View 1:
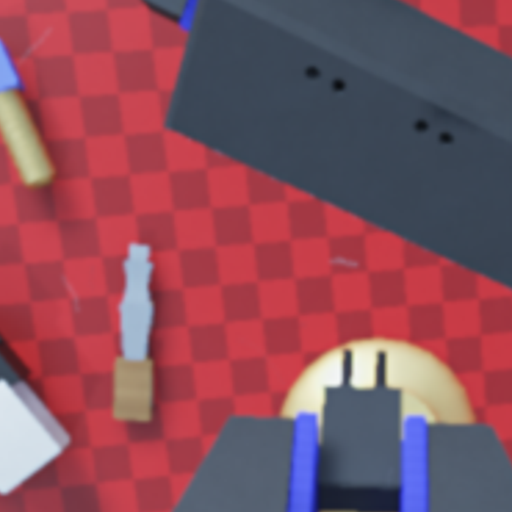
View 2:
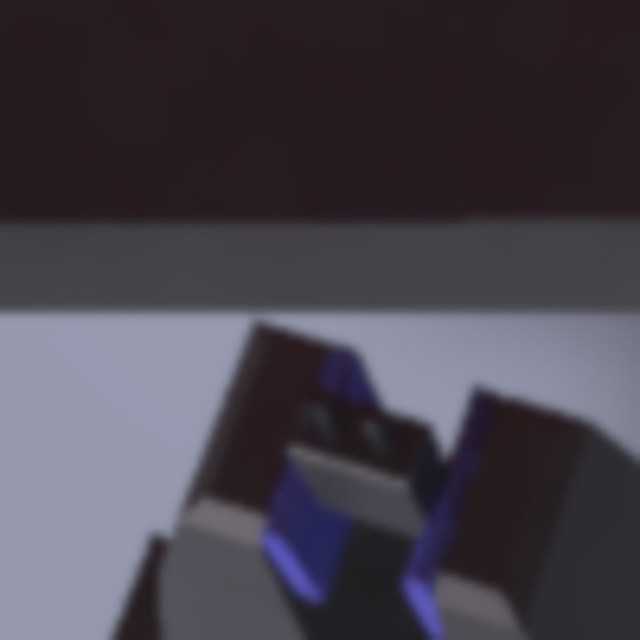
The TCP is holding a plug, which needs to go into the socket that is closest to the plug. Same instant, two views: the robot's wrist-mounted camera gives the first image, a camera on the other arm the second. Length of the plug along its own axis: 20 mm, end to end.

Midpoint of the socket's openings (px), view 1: [433, 132]
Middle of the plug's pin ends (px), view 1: [364, 353]
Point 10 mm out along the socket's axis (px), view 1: [419, 179]
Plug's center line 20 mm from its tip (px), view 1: [359, 497]
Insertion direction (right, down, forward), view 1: [0.20, -0.78, 0.60]
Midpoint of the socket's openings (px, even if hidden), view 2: [355, 214]
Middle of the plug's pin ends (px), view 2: [342, 403]
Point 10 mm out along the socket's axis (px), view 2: [351, 270]
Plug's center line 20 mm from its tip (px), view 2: [387, 492]
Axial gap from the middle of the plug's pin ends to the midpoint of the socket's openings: 41.1 mm
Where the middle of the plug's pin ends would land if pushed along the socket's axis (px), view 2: [355, 216]
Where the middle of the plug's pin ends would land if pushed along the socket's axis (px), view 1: [433, 132]
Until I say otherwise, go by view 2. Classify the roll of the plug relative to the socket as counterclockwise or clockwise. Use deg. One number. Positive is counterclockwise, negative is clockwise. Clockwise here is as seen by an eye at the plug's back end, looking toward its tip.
+20
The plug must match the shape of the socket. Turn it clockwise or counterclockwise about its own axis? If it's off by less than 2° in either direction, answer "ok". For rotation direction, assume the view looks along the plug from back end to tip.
Clockwise
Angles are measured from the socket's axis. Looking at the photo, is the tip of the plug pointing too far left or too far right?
It's pointing too far left.
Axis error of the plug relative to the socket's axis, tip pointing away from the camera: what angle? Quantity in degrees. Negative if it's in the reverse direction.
+5
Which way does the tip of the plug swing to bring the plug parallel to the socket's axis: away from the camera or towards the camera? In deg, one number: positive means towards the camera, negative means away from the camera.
+5
